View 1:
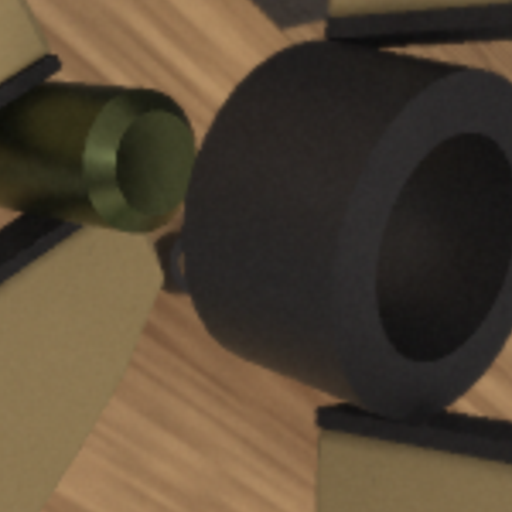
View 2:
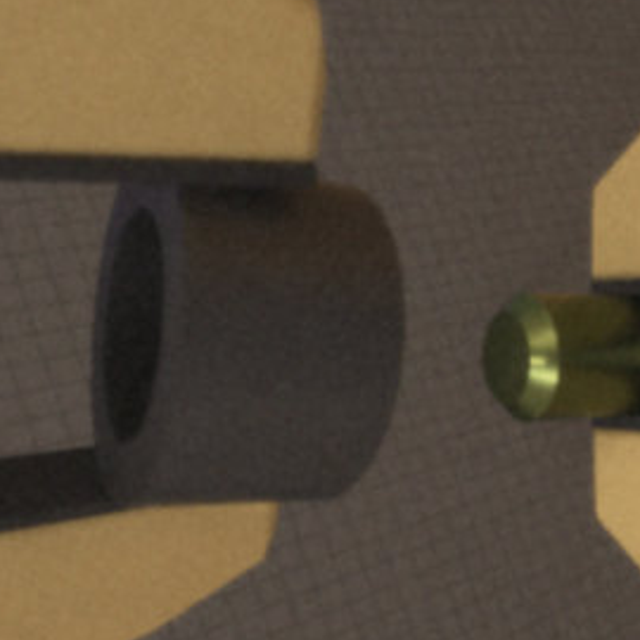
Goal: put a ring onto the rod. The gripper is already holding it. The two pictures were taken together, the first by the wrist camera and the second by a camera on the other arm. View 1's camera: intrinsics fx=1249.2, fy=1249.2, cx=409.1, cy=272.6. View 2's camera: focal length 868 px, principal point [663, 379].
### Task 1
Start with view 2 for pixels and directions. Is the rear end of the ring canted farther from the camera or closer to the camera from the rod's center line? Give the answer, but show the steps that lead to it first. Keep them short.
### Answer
Leading end at [333, 342]
10 mm back along its center line: [137, 325]
If it were straight, that would be at [134, 344]
The difference has a component of 2.0 px closer to the camera
At about 3.71 px/mm, that's 2.0 / 3.71 = 0.5 mm
Its rear end leans asin(0.5 / 10) = 3° that way, so its leading end points farther from the camera
Final answer: Closer

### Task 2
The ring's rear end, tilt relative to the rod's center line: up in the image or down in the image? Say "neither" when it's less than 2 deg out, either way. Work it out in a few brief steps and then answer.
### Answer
Leading end at [333, 342]
10 mm back along its center line: [137, 325]
If it were straight, that would be at [134, 344]
The difference has a component of 19.1 px up in the image
At about 19.83 px/mm, that's 19.1 / 19.83 = 1.0 mm
Its rear end leans asin(1.0 / 10) = 6° that way, so its leading end points down in the image
Final answer: Up

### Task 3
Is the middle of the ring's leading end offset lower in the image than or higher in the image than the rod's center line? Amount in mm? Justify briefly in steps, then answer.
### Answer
Leading end at [333, 342], rod at [505, 358]
Gap along the axis ≈ 11.6 mm
Pushed straight on, it lands at [508, 340]
Its miss has a component of 17.5 px up in the image
Scale that way ≈ 14.91 px/mm
Offset = 17.5 / 14.91 = 1.2 mm
Final answer: 1.2 mm higher
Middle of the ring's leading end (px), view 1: [302, 204]
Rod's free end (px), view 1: [157, 163]
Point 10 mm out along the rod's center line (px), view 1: [277, 180]
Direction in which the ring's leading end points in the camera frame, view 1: [-0.78, -0.25, 0.57]
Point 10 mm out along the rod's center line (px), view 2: [358, 362]
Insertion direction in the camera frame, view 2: [0.76, -0.04, 0.65]
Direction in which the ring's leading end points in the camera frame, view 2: [0.72, 0.06, 0.69]
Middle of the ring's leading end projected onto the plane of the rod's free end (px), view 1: [161, 182]
